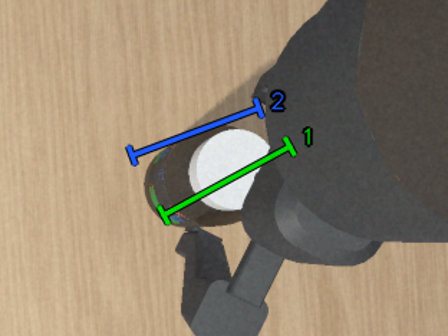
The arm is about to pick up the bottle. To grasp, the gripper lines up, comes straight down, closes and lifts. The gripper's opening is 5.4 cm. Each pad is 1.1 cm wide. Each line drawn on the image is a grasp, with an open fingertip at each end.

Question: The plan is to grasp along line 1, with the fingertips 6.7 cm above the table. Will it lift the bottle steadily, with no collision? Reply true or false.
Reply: true
